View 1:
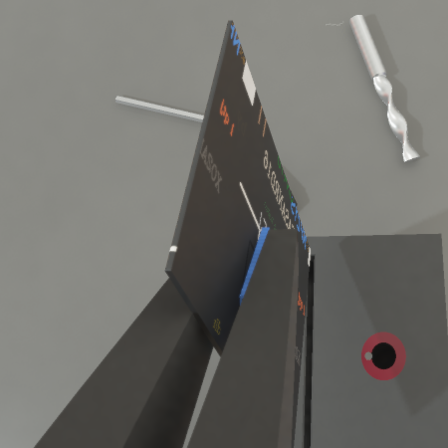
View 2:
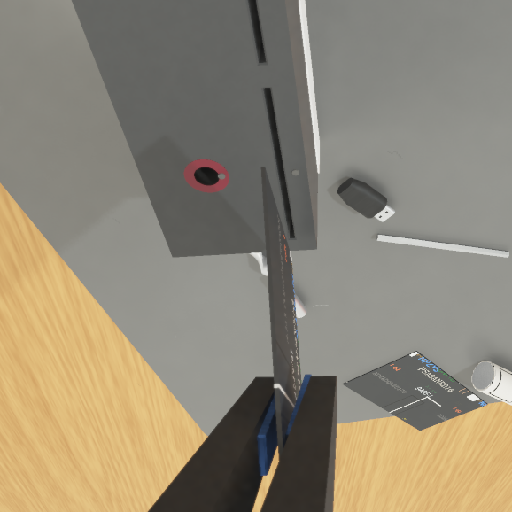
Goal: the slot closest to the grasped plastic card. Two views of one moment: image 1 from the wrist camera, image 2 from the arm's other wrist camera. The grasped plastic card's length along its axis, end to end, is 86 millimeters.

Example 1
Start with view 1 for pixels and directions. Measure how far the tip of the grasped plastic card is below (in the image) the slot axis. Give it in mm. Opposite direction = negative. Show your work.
Leading end at (301, 345), slot at (308, 356)
Gap along the axis ≈ 16.3 mm
Pushed straight in, it lands at (309, 349)
Its miss has a component of 7.0 px up in the image
Scale that way ≈ 3.93 px/mm
Offset = 7.0 / 3.93 = 1.8 mm
=> -1.8

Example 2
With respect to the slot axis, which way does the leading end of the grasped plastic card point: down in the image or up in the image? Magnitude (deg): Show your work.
Leading end at (301, 345)
50 mm back along its center line: (254, 239)
If it were straight, that would be at (264, 323)
The difference has a component of 87.2 px up in the image
At about 5.27 px/mm, that's 87.2 / 5.27 = 16.5 mm
Its back end leans asin(16.5 / 50) = 19° that way, so its leading end points down in the image
=> Down, 19°

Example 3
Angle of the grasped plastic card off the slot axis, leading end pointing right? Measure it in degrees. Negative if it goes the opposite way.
+4
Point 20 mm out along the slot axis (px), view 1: (298, 351)
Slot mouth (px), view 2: (280, 172)
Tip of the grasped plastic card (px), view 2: (278, 218)
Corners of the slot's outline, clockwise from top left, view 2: (263, 90), (270, 90), (294, 237), (289, 238)
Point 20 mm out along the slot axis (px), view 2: (277, 223)
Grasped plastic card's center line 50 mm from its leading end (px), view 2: (292, 411)
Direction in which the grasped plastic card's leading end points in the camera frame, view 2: [-0.14, -0.90, 0.41]
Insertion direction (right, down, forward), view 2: [-0.08, -0.72, 0.69]
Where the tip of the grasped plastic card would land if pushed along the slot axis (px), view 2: (281, 177)

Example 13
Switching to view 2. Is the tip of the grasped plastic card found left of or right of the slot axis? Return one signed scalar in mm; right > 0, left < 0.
+0.3
